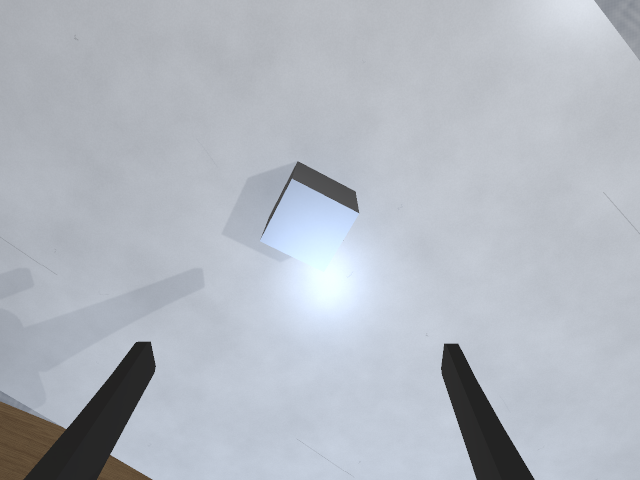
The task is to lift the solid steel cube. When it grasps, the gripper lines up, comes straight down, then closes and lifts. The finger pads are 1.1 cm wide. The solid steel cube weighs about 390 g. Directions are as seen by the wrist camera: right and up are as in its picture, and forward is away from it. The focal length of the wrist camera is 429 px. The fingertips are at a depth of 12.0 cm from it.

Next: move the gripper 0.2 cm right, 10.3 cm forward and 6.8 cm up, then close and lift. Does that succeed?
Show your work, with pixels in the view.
Open fingertips: [233, 171] and [389, 170]
Their height above the table: 1.5 cm
Way in: clear.
The fingers overlap it by 2.1 cm from their tips.
They meet a corner or a slope.
That's too steep for friction to hold.
Answer: No.

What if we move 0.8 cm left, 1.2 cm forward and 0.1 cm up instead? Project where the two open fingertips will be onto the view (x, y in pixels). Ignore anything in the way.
[143, 341] and [406, 342]

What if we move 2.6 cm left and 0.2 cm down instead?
[60, 360] and [347, 362]

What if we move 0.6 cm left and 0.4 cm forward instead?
[137, 350] and [415, 351]
